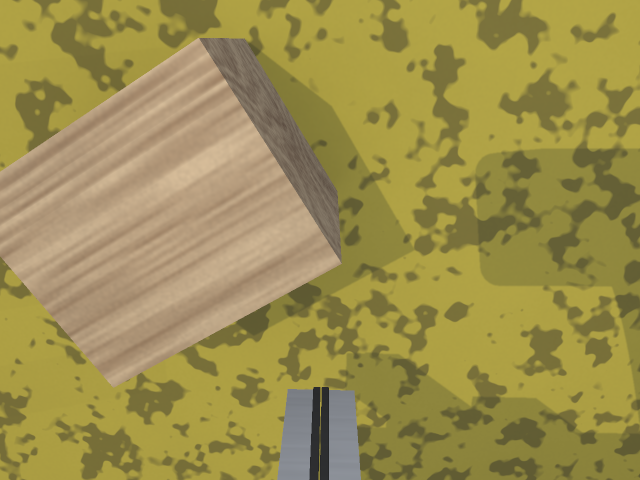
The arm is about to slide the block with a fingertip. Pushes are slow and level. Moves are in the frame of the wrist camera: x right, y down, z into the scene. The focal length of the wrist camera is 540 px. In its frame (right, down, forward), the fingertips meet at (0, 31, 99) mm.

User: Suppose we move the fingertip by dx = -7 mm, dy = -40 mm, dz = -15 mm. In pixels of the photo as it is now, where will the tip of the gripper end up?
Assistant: (275, 181)

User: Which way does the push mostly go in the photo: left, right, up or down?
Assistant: up

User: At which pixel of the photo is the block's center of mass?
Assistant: (185, 195)

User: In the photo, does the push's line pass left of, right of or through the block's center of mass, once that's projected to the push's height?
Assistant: Right of it

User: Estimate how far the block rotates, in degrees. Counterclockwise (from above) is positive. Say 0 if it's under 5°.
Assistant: 35

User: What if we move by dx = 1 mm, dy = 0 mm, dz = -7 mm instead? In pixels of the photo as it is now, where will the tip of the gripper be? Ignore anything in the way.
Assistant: (326, 421)

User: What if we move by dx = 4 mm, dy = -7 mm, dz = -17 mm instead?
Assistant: (347, 398)

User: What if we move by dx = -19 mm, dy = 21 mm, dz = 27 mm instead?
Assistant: (238, 462)

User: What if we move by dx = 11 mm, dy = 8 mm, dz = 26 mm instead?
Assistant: (368, 408)
